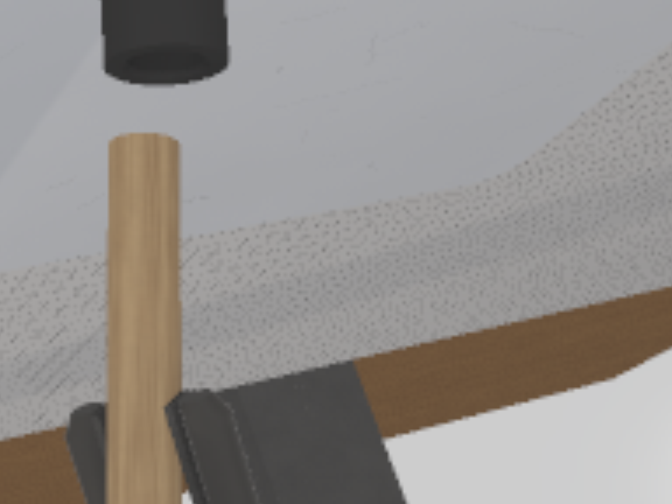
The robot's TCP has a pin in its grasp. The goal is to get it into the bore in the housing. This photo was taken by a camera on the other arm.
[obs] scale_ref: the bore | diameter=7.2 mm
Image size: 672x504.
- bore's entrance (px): (166, 65)
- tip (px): (143, 145)
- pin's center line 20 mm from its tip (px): (144, 353)
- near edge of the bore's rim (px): (166, 52)
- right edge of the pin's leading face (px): (179, 145)
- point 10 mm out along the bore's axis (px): (172, 171)
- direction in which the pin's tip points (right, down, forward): [-0.01, -0.98, 0.20]
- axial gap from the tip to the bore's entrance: 6.6 mm
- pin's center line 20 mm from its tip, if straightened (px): (154, 356)
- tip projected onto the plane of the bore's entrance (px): (140, 77)

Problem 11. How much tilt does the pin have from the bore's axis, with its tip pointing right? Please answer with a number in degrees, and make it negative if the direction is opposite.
3

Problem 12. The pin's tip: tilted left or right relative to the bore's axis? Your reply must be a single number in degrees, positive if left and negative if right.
-3

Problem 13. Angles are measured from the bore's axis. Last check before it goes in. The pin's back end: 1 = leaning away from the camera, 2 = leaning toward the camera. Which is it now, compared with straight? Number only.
2

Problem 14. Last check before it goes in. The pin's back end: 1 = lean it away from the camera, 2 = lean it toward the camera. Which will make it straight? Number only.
1
